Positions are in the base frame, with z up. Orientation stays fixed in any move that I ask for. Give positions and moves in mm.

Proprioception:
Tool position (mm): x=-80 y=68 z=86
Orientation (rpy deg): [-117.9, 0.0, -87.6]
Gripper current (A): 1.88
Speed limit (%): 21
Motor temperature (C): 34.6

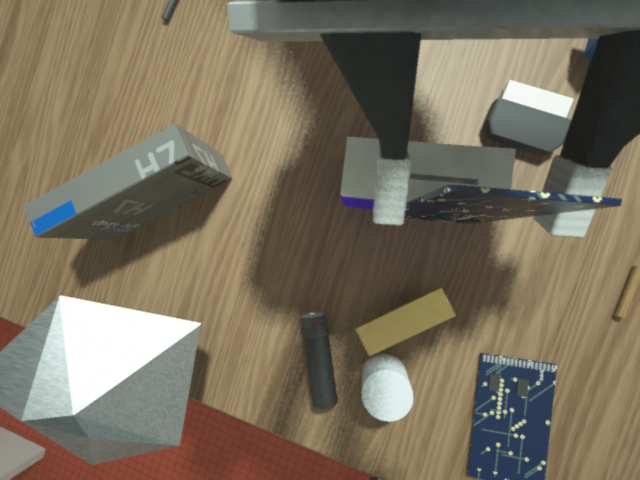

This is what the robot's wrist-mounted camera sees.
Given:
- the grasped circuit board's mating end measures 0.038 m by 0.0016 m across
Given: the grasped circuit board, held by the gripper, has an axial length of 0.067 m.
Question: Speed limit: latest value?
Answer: 21%
